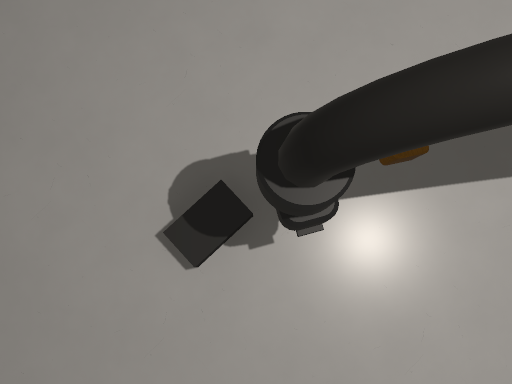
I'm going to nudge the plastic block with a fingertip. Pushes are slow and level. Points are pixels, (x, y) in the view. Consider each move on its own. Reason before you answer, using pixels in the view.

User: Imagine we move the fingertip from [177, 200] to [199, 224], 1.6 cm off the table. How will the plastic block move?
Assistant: Center of mass: [209, 224]
Looking along the push, its line passes 0.8 cm right of the center of mass.
Pushing on the right turns it counterclockwise.
Answer: It slides, and turns counterclockwise by about 20° (seen from above).

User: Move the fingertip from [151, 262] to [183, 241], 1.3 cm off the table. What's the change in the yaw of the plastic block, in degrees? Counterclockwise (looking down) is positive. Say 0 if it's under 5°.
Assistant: Center of mass: [209, 224]
The line of the push goes through the center of mass.
That leaves almost no lever to turn it.
Answer: 0
